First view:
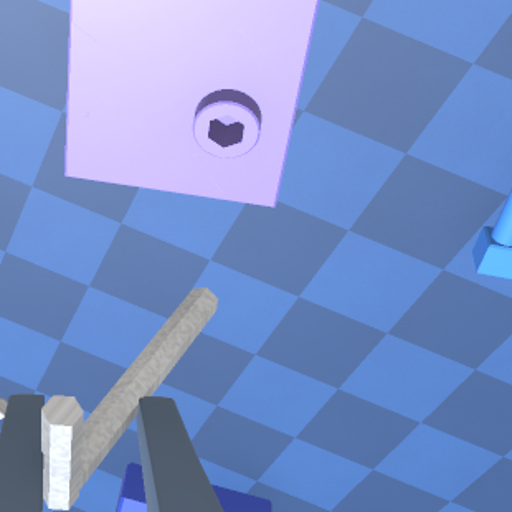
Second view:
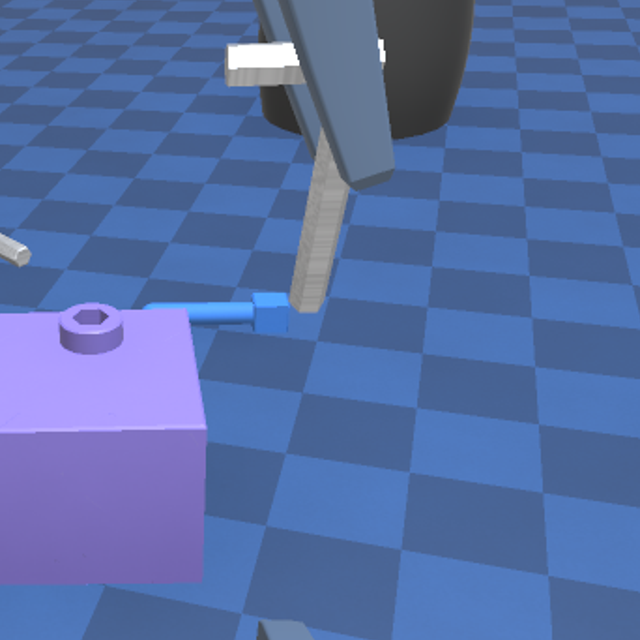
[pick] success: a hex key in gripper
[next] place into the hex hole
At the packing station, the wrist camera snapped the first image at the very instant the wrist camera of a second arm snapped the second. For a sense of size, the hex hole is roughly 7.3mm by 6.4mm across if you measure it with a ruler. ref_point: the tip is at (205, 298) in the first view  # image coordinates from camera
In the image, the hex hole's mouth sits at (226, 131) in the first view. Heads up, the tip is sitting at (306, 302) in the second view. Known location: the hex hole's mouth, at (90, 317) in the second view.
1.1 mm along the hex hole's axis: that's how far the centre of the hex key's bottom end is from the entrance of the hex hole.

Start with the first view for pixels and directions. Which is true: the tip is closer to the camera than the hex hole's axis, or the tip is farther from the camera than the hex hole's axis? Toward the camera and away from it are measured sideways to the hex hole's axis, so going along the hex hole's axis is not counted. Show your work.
The first view: tip at (205, 298), hex hole at (226, 131)
The second view: tip at (306, 302), hex hole at (90, 317)
Let g be the gap along the axis, d the offset away from the first view's camera, and s the offset to the right in the first view
s ≈ 0.4 mm
In the first view it looks 35.6 mm out along the axis: 0.53 g + 0.85 d = 35.6
In the second view it looks 1.2 mm out along the axis: 0.88 g + 0.47 s = 1.2
Solving: g = 1.2 mm, d = 41.2 mm
Answer: farther

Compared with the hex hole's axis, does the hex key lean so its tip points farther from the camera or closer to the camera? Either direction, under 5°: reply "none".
none

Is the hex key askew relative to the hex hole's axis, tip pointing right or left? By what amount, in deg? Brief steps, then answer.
Tip at (205, 298)
50 mm back along its center line: (77, 461)
If it were straight, that would be at (179, 499)
The difference has a component of 107.3 px left
At about 5.86 px/mm, that's 107.3 / 5.86 = 18.3 mm
Its back end leans asin(18.3 / 50) = 21° that way, so its tip points right
Answer: right, 21°
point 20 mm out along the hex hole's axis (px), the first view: (217, 194)
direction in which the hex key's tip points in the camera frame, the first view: [0.57, -0.49, 0.66]
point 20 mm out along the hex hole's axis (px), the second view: (87, 221)
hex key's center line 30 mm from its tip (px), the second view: (330, 185)
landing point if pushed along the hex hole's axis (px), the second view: (305, 307)
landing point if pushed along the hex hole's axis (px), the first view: (206, 294)
